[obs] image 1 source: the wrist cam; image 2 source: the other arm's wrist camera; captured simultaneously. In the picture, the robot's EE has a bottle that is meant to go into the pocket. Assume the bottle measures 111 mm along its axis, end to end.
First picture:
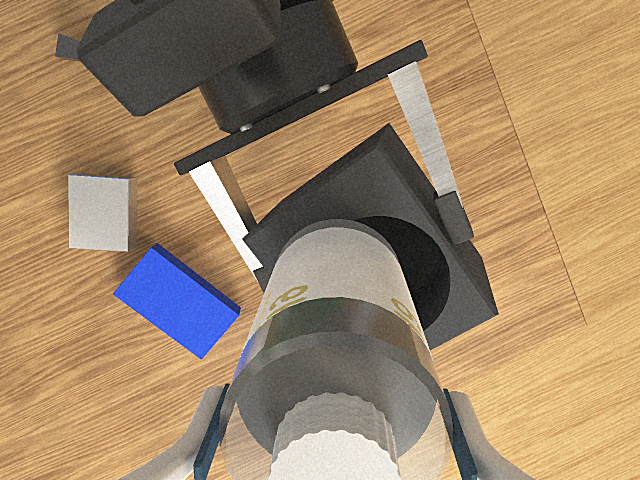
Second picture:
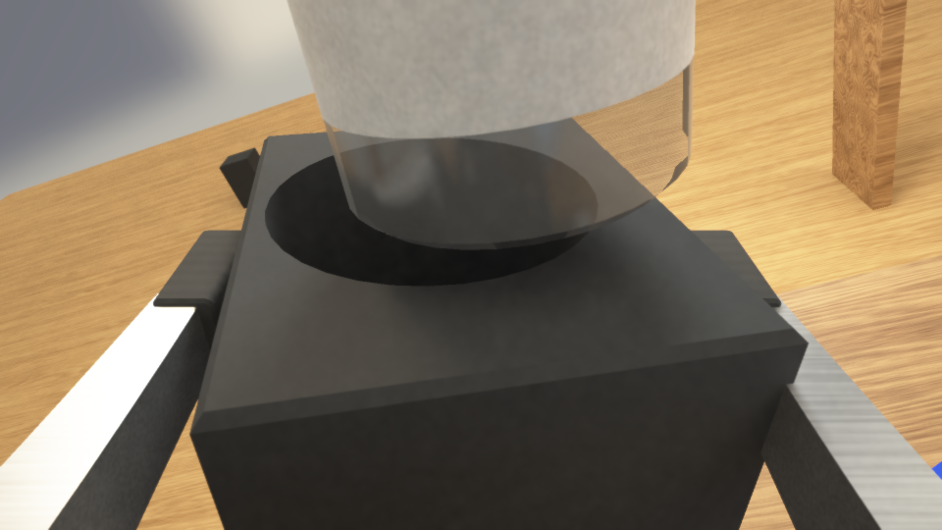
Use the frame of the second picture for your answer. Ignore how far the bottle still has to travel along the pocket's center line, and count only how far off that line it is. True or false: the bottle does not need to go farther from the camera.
False
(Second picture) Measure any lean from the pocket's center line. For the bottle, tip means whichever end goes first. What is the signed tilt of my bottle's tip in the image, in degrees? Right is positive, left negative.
9°
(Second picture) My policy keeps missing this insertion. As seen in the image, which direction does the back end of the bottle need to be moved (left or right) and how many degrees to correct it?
Right, 9 degrees
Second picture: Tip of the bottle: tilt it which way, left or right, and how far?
9° to the left
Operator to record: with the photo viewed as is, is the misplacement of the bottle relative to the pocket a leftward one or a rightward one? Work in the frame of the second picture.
Rightward
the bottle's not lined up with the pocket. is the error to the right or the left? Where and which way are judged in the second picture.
to the right
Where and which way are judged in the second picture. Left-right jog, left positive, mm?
13 mm
